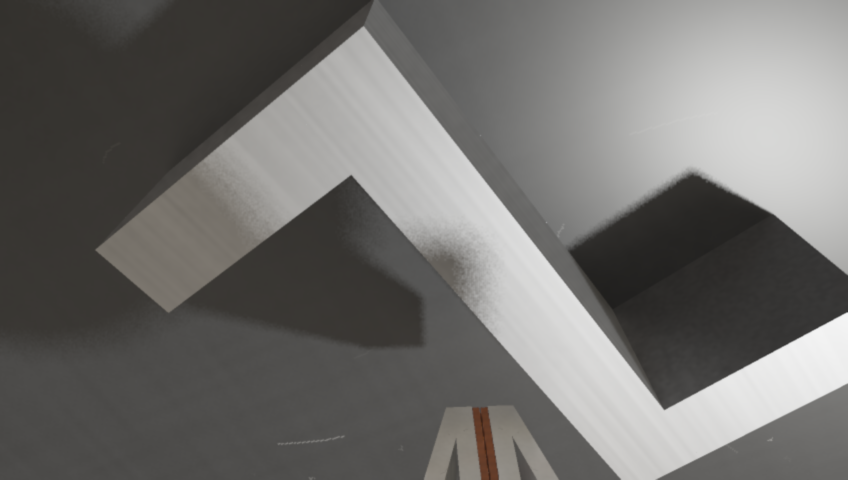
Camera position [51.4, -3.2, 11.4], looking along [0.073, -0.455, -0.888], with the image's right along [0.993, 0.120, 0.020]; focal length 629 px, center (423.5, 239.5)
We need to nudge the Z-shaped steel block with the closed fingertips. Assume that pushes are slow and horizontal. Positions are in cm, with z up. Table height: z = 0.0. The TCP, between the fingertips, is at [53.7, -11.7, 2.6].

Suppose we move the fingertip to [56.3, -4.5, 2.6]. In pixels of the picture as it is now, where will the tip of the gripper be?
[749, 62]

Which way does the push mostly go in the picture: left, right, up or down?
up

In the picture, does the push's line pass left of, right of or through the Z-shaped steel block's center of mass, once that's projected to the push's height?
Right of it

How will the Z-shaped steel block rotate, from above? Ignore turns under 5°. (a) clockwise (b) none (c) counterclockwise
c

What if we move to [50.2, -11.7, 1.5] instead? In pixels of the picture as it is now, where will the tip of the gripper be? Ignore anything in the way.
[303, 380]

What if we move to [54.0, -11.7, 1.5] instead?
[490, 395]
